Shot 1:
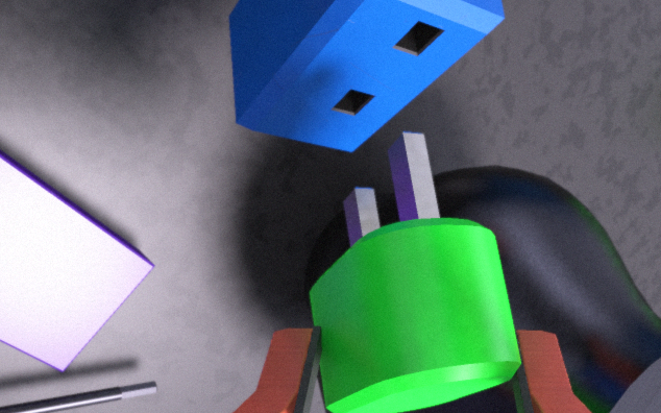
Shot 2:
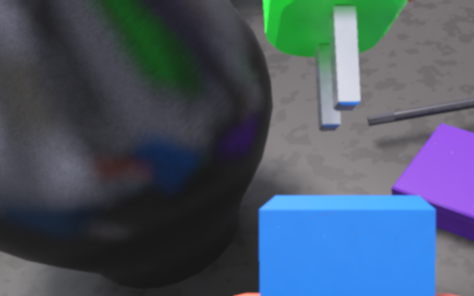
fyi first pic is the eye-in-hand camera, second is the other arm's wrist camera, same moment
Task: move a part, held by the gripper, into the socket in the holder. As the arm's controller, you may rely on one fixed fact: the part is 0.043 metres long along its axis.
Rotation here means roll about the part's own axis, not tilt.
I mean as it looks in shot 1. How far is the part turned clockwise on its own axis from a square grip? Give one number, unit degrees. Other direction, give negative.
26

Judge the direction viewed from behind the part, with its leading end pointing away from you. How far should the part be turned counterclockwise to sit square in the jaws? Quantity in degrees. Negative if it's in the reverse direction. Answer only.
26

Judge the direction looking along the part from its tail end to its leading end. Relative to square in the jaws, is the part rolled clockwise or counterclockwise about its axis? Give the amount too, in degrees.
Clockwise, 26°

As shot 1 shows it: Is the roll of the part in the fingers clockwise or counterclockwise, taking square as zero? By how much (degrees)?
Clockwise, 26°
